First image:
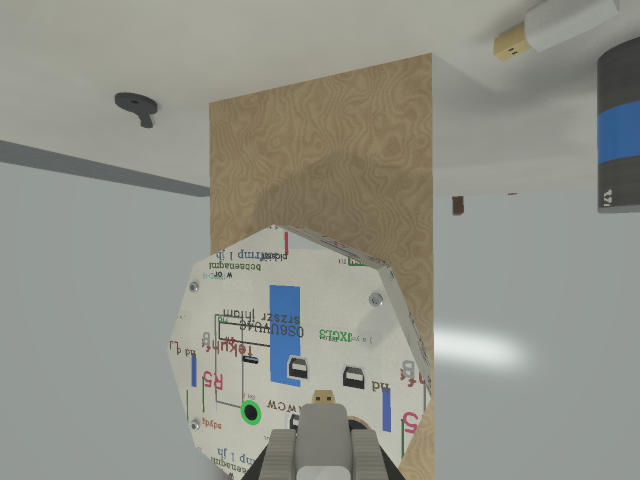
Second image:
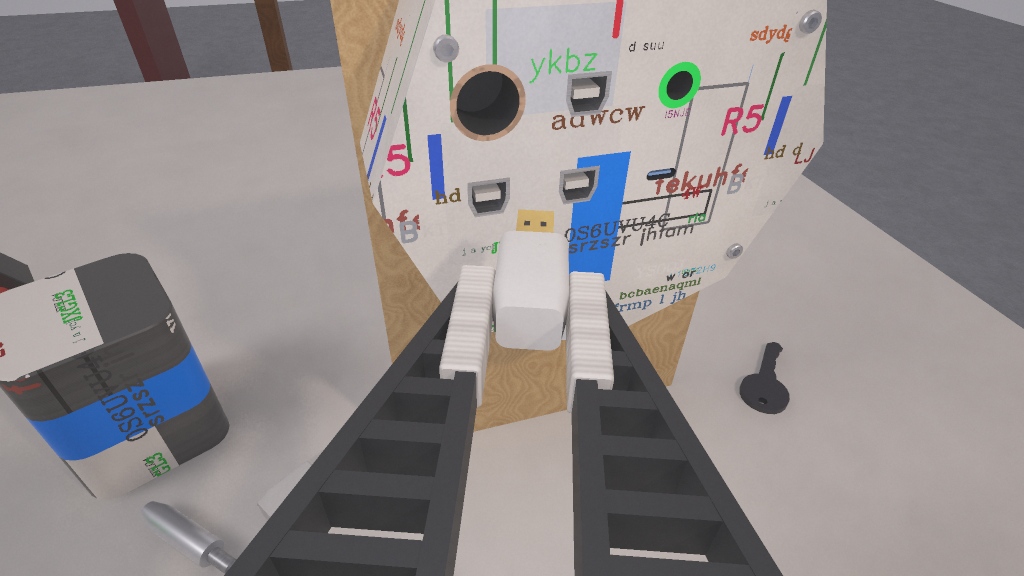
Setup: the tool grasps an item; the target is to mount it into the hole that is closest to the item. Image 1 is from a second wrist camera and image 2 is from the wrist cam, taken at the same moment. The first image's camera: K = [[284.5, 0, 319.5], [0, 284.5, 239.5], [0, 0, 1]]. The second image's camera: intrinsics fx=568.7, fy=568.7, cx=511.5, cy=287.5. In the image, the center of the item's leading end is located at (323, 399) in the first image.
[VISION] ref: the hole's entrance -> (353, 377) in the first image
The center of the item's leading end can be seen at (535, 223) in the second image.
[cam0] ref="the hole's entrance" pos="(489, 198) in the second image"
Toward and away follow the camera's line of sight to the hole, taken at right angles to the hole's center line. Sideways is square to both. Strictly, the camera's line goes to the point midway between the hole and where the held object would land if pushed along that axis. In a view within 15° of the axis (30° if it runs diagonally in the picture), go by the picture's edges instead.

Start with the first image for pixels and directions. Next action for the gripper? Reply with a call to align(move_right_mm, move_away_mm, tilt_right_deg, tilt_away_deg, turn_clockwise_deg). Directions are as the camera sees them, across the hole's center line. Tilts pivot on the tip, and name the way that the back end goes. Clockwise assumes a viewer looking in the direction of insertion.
align(5.0, -4.6, -18, 10, 0)
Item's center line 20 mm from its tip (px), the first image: (323, 441)
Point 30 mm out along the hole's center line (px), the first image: (328, 424)
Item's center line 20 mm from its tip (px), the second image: (532, 277)
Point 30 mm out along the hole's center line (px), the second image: (526, 269)
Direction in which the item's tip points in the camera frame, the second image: [0.06, -0.63, 0.77]
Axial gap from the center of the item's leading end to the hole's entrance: 16.1 mm
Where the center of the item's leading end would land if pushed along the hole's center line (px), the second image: (514, 189)
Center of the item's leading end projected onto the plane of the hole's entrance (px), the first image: (337, 378)
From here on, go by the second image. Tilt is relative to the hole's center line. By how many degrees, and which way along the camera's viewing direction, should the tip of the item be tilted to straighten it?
9° toward the camera
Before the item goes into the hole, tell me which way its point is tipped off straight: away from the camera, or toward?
Away
